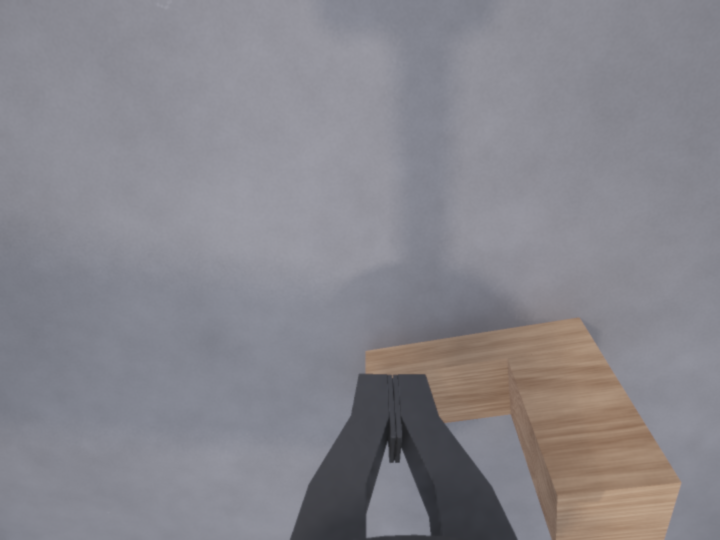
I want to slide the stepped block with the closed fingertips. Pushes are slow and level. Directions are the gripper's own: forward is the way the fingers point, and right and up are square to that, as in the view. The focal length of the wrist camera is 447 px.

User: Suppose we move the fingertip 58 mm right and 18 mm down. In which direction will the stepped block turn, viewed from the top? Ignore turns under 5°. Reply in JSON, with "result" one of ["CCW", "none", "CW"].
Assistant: {"result": "CW"}

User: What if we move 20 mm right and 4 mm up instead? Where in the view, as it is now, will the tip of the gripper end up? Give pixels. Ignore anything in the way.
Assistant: (457, 379)
